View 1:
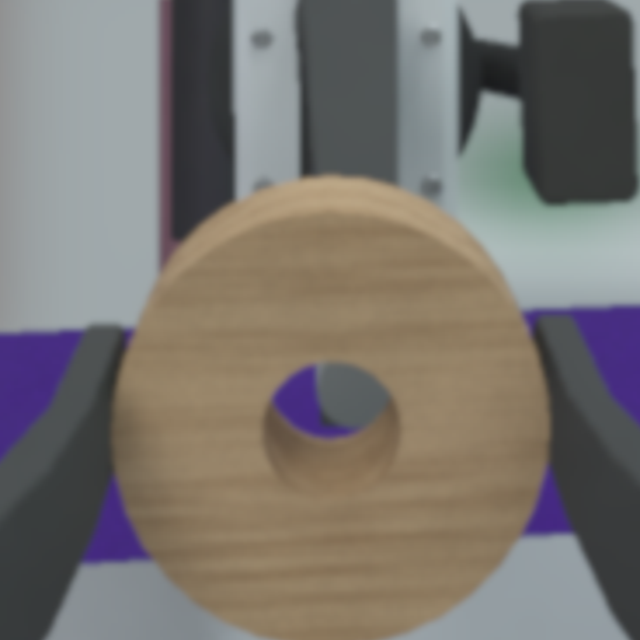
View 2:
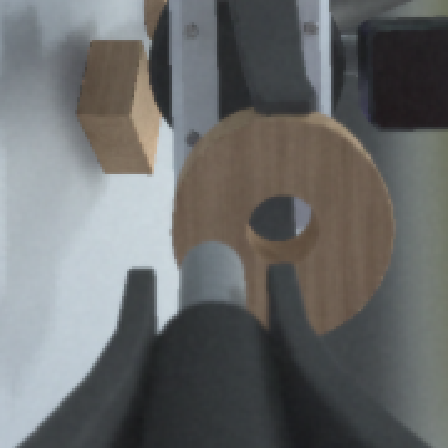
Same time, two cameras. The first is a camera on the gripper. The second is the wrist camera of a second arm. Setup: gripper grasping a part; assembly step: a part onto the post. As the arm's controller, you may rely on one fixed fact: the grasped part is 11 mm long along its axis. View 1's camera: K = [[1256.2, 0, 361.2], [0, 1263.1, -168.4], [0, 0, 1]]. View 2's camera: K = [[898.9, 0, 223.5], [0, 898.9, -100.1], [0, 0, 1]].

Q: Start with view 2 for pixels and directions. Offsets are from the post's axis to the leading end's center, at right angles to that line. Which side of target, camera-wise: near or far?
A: Far.

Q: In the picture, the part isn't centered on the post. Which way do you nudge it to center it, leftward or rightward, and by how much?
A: Leftward, 12 mm
